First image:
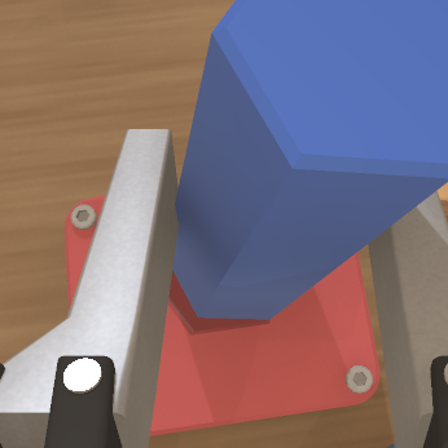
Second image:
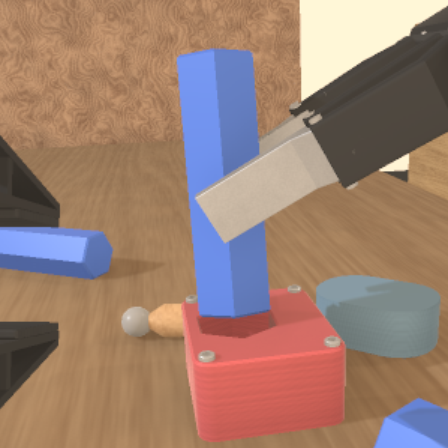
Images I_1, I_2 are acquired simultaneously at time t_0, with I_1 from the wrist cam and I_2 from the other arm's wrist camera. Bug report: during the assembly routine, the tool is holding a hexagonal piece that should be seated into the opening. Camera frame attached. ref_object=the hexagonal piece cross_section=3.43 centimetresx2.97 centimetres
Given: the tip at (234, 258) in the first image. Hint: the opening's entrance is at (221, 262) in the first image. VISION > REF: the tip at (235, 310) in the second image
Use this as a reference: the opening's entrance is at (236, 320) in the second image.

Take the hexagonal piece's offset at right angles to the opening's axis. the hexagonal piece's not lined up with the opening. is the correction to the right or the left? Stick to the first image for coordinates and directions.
to the left
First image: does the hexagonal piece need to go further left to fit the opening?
yes
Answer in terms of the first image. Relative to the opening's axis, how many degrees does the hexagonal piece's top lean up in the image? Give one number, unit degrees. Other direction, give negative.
+2
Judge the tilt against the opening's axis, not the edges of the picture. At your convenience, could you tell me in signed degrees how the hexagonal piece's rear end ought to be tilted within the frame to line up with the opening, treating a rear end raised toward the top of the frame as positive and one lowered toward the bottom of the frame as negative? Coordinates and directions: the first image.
-2°
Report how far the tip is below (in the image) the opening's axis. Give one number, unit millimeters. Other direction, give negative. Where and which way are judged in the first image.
-0.5
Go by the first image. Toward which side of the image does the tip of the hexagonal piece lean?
Left
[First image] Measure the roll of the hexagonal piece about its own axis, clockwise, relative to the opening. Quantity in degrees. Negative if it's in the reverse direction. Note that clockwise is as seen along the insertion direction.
+8
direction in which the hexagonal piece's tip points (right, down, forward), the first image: [-0.19, 0.34, 0.92]
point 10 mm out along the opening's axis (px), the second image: (235, 298)
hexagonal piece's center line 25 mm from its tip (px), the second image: (230, 252)
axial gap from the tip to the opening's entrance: 3.1 mm
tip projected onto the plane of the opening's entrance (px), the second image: (235, 317)
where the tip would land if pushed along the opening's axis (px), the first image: (235, 260)
